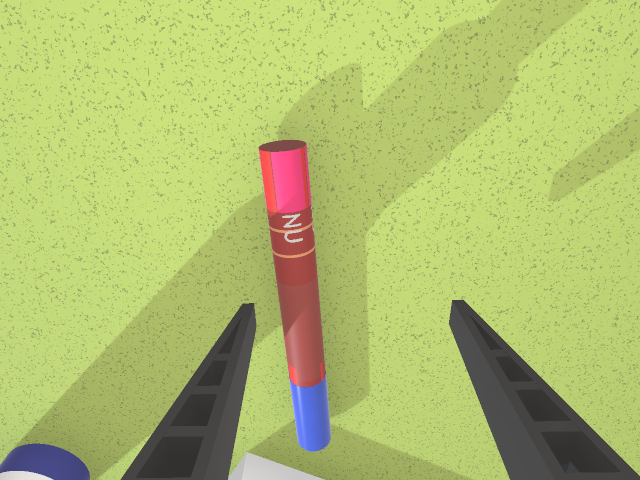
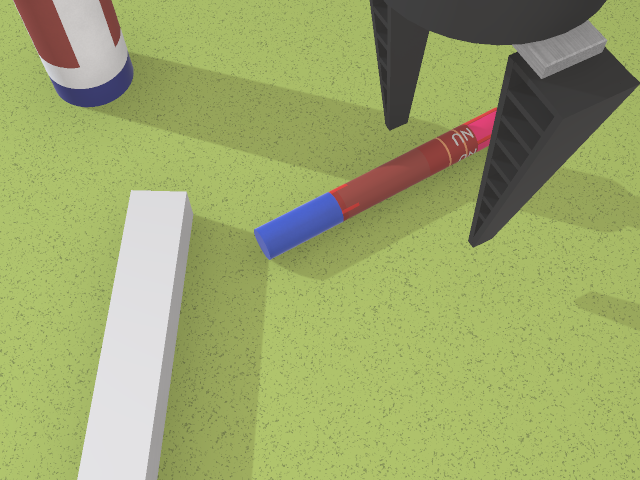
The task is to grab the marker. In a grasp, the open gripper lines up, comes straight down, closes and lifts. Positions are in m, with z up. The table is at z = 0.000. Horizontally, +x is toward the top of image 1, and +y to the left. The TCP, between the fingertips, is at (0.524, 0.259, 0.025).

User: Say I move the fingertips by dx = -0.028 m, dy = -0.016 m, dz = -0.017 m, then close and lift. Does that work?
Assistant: No.
